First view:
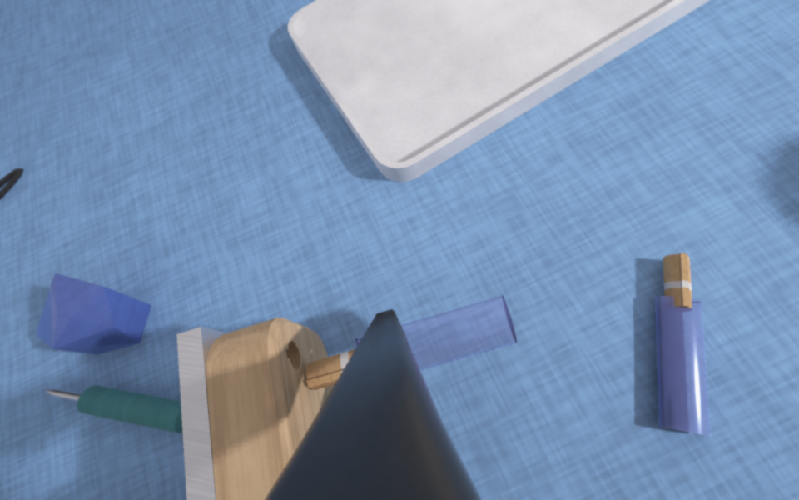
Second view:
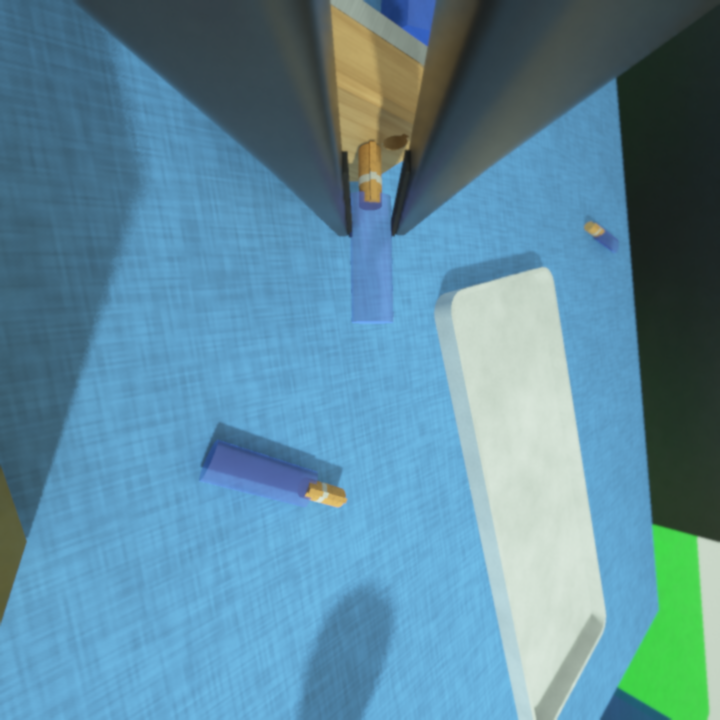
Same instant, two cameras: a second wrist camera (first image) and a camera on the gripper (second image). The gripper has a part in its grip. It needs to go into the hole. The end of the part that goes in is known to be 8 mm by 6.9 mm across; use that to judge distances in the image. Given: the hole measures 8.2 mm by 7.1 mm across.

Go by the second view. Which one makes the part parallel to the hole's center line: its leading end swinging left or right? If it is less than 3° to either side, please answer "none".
none

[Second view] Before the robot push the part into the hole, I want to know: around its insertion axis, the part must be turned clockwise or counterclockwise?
Clockwise

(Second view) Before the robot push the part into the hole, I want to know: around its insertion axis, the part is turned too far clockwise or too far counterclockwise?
Too far counterclockwise

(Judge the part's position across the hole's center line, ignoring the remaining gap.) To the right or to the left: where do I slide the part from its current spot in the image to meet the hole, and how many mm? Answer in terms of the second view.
To the right, 7.6 mm

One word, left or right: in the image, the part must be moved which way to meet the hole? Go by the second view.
right

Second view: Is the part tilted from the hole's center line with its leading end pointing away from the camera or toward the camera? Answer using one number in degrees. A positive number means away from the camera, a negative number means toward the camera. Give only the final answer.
0.6

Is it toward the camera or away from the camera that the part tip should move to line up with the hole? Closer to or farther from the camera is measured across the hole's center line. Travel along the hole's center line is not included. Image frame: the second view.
Toward

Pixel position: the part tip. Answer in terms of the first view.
(311, 376)

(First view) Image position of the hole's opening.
(295, 355)

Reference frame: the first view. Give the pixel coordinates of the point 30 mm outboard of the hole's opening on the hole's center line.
(412, 319)

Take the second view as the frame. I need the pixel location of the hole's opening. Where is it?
(395, 143)

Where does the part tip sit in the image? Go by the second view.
(369, 149)

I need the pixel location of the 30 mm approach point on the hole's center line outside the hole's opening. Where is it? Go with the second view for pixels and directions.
(398, 244)

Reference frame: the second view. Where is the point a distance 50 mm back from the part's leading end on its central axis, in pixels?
(372, 317)

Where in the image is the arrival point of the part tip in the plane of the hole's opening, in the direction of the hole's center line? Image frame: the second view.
(369, 146)

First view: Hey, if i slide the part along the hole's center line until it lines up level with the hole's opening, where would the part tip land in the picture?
(307, 377)
